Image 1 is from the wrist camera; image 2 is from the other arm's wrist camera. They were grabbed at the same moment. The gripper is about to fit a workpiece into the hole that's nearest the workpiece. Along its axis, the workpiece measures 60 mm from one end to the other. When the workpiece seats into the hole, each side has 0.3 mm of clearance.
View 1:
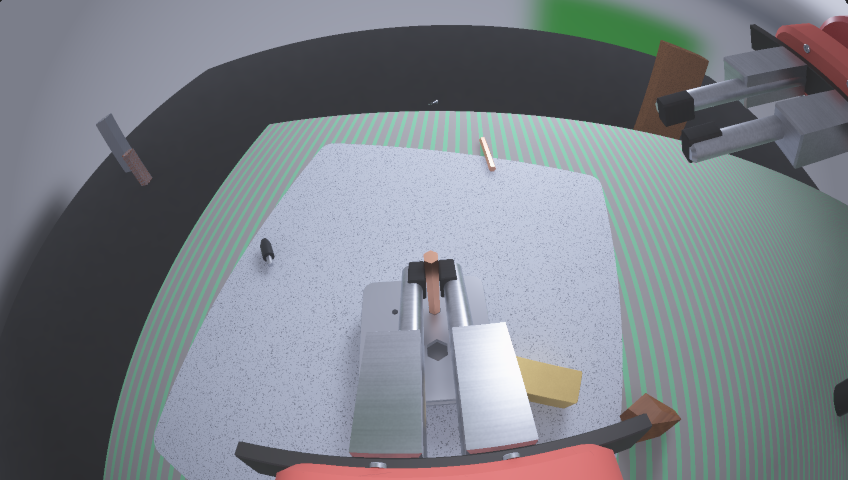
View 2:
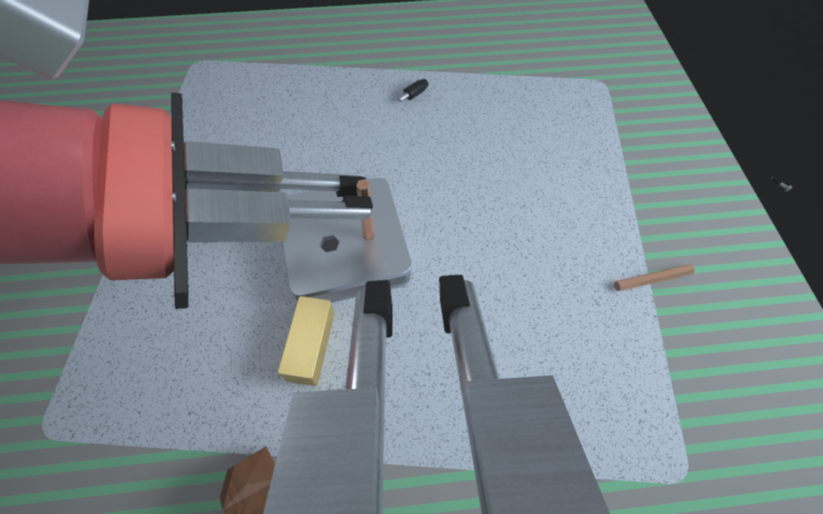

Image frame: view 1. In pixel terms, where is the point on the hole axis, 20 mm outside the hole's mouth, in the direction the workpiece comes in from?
x=433, y=295
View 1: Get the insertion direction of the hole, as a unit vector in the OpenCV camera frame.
[0.06, 0.61, 0.79]
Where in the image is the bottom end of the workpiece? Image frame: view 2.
x=368, y=235
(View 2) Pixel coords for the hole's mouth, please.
x=368, y=235
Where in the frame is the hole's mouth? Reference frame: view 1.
x=434, y=309
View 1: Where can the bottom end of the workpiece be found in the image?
x=434, y=309
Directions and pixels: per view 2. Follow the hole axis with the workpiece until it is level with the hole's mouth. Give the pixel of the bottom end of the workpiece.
x=368, y=235
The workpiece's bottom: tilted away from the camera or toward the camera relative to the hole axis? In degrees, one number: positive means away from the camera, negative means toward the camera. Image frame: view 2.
0
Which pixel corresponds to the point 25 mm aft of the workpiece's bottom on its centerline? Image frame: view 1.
x=433, y=291
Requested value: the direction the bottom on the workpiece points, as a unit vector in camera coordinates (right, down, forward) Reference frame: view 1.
[0.06, 0.62, 0.79]
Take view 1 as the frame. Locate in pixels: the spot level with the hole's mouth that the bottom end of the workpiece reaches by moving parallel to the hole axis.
x=434, y=309
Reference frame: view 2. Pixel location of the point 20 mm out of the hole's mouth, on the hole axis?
x=367, y=220
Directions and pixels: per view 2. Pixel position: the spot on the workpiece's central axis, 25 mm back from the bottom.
x=366, y=216
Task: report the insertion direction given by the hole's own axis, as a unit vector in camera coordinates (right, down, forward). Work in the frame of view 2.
[-0.01, 0.48, 0.88]
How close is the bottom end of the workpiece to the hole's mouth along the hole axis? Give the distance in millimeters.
0.2 mm
